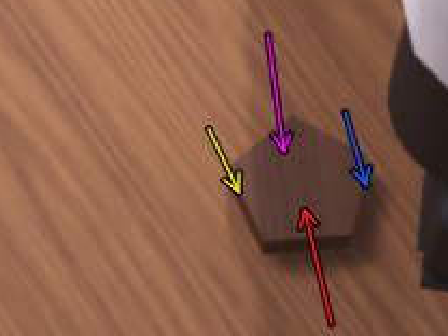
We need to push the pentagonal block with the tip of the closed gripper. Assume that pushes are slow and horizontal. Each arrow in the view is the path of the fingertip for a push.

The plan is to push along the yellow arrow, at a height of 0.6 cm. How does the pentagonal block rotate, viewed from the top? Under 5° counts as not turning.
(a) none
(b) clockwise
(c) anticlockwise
c

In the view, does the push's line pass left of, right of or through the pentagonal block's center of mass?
Left of it

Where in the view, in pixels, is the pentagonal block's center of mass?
(299, 189)
